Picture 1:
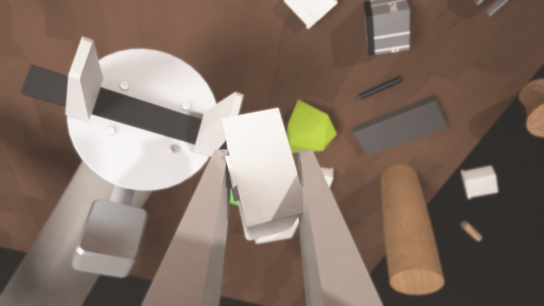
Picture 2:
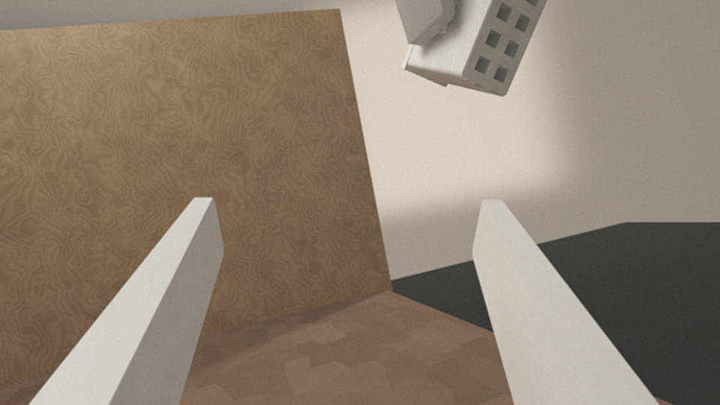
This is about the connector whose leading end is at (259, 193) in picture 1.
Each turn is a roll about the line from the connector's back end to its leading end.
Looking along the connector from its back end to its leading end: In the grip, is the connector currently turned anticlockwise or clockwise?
anticlockwise
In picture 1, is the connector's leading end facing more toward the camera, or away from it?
away
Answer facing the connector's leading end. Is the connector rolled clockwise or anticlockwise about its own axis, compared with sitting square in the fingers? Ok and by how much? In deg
14° clockwise
